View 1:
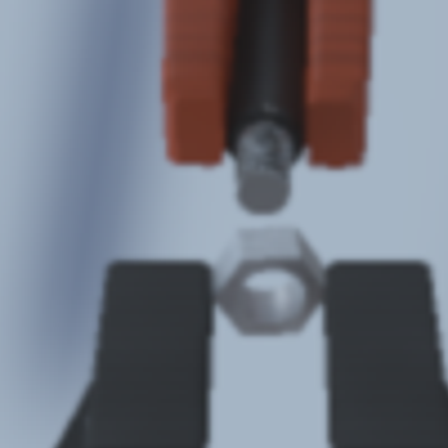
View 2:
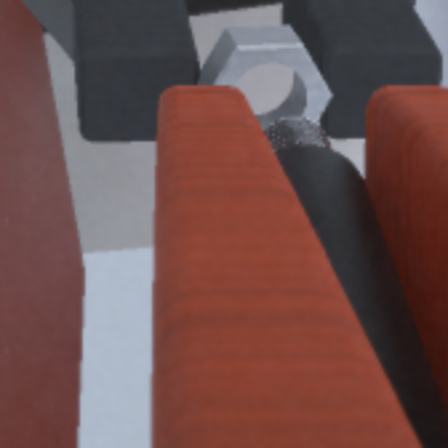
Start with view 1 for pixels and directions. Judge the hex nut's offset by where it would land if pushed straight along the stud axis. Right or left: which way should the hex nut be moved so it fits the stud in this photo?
left

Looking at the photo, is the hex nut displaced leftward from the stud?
No

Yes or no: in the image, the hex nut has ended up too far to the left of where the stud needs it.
No

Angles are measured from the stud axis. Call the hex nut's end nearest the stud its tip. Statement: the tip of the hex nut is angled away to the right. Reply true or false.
false
